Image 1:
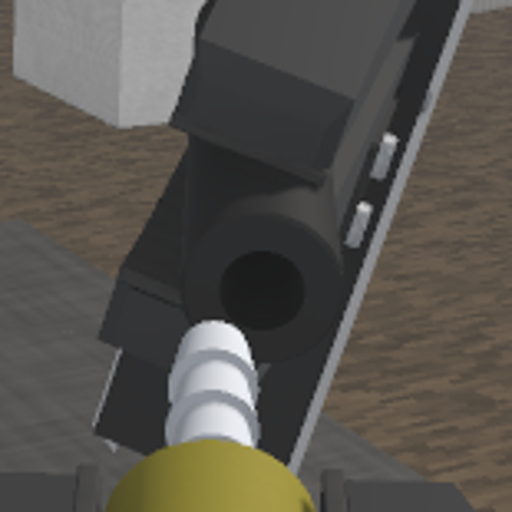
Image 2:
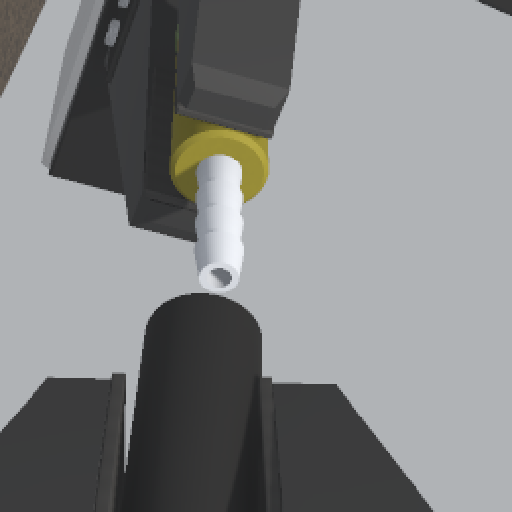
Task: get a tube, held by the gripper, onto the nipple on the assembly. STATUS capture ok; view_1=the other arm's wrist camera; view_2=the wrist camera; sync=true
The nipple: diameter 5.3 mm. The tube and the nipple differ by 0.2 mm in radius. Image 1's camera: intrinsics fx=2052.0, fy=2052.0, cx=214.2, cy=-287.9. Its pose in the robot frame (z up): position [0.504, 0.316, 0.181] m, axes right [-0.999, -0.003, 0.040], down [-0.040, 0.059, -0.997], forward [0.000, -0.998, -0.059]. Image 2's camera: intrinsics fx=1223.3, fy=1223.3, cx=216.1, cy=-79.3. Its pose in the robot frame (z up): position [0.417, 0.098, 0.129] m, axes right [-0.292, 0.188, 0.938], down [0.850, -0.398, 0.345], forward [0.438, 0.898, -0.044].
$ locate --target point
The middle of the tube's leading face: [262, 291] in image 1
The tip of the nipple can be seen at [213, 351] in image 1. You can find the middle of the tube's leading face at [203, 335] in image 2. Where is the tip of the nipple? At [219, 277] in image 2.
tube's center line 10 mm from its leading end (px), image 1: [260, 223]
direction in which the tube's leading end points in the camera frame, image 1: [-0.01, 0.20, -0.98]
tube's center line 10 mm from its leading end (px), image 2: [196, 423]
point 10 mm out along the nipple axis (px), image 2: [218, 353]
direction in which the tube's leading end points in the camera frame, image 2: [0.05, -0.44, 0.90]
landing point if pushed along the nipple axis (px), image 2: [204, 249]
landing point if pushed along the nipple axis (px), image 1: [264, 390]

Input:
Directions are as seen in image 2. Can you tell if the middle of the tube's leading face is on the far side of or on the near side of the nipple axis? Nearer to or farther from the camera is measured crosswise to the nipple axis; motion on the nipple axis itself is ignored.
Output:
near side

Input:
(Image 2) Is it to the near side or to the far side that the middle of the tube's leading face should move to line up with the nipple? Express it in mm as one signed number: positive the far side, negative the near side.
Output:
3.7

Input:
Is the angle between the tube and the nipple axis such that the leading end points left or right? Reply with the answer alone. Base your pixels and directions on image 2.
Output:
right

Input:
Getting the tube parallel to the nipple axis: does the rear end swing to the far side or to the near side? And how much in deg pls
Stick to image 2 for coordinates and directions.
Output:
0.9° to the far side

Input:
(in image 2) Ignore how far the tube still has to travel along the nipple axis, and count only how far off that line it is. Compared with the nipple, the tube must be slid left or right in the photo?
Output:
Right

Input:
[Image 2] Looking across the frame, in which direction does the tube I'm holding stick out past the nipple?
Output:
To the left.

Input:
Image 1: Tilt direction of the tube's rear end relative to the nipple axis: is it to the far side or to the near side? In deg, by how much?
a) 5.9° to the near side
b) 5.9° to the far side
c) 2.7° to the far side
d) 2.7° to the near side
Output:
c

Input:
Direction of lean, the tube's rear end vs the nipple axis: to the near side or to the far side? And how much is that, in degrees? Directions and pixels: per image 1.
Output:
2.7° to the far side
